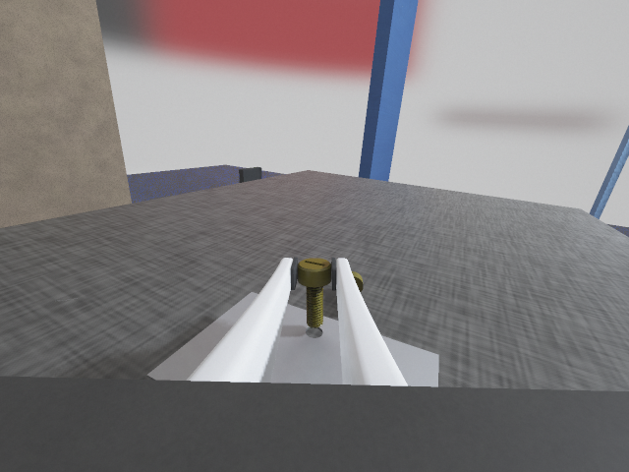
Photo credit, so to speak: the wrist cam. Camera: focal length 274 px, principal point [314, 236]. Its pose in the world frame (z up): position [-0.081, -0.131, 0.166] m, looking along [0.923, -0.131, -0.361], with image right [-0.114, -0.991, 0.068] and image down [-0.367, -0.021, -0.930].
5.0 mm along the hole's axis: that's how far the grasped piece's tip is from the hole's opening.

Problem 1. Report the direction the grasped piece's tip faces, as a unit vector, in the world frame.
[-0.10, -0.06, -0.99]

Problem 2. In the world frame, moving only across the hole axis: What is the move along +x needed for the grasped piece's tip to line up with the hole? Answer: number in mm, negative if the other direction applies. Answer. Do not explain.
-2

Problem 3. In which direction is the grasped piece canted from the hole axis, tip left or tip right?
Right

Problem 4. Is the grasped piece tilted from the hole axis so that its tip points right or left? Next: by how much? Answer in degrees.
Right, 5 degrees

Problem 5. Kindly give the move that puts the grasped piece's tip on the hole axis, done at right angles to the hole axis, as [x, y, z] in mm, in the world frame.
[-1.5, 0.3, 0.0]

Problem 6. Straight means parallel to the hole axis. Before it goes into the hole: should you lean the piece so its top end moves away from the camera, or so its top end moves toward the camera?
toward
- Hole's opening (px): [314, 331]
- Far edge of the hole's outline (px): [314, 326]
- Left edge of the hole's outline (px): [305, 331]
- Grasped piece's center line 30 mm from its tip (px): [314, 276]
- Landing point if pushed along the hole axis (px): [314, 330]
